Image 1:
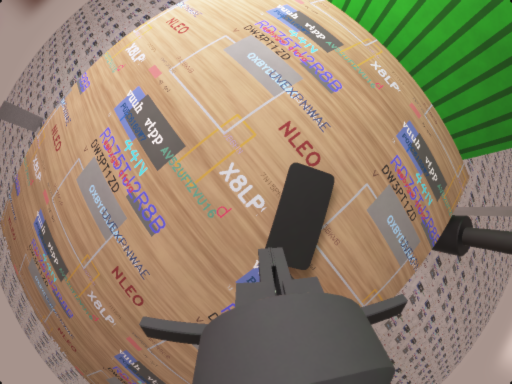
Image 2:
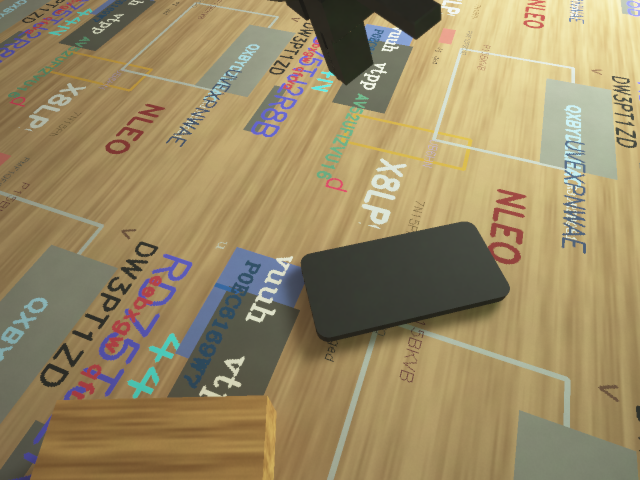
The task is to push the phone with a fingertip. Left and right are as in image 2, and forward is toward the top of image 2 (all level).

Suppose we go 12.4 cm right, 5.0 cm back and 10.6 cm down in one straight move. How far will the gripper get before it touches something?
All the way
